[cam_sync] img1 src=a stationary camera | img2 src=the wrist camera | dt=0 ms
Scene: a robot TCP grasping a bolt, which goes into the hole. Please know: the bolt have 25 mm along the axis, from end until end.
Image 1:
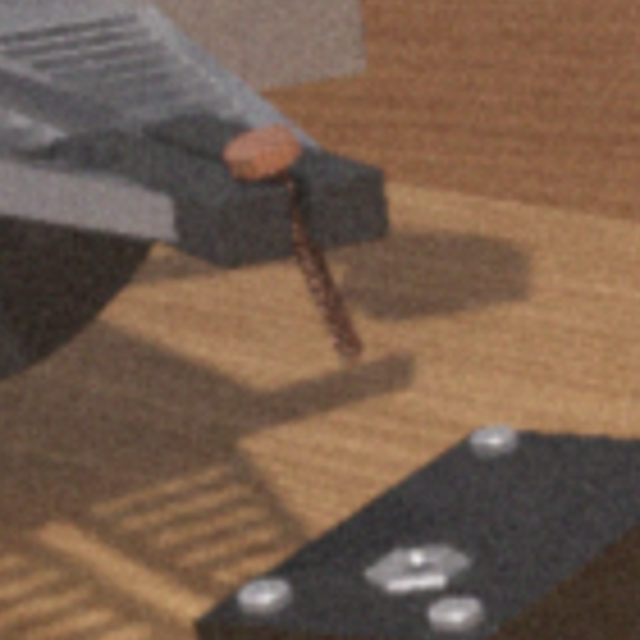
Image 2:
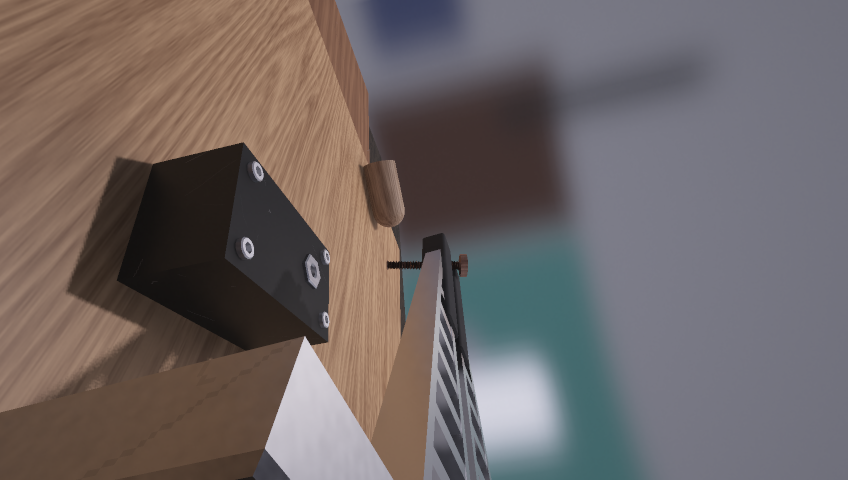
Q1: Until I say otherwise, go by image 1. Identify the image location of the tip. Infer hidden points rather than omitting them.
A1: [353, 356]
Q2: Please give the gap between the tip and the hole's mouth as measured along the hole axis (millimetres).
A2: 23
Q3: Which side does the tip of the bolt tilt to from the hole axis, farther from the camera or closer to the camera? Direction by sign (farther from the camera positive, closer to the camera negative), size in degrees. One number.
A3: 7
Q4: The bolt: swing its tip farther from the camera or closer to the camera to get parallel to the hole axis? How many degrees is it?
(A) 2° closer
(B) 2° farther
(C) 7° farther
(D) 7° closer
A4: D
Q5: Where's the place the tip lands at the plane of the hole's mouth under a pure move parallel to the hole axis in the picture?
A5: [392, 568]
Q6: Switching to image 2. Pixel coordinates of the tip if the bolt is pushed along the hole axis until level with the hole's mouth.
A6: [315, 279]
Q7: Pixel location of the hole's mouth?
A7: [313, 270]
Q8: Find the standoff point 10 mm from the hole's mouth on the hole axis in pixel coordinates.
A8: [344, 264]
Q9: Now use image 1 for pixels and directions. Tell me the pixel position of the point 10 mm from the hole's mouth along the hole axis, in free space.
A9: [401, 474]
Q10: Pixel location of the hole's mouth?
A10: [418, 564]
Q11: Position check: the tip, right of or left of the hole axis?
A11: Left
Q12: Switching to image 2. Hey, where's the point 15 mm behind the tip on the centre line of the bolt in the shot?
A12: [435, 265]
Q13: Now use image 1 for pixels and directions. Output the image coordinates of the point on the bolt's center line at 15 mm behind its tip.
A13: [296, 228]
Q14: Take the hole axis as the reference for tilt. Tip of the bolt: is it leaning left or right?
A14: Right.
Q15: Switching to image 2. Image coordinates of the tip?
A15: [386, 265]
